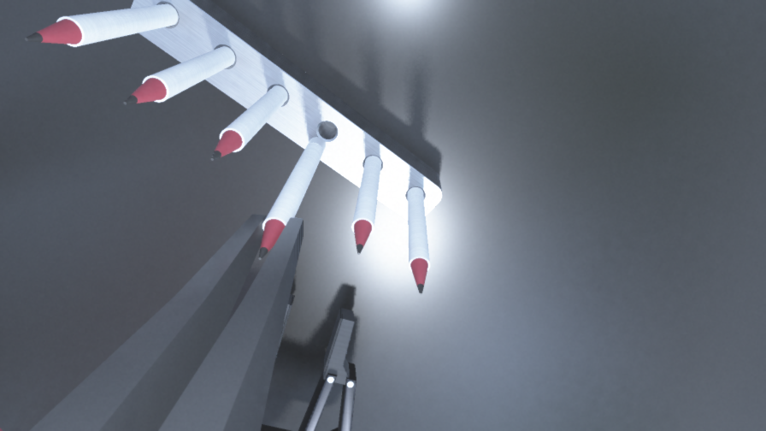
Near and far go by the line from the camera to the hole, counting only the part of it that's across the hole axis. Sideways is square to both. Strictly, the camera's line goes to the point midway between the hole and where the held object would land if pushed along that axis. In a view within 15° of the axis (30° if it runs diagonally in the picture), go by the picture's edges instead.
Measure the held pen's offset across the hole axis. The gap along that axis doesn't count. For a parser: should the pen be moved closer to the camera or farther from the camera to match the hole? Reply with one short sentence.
It should be moved closer to the camera.

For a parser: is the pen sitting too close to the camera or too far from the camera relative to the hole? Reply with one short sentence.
It is too far from the camera.

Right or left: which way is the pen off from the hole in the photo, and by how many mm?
Left, 1.6 mm

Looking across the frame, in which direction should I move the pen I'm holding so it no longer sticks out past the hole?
To the right.

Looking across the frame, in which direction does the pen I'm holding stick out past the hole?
To the left.
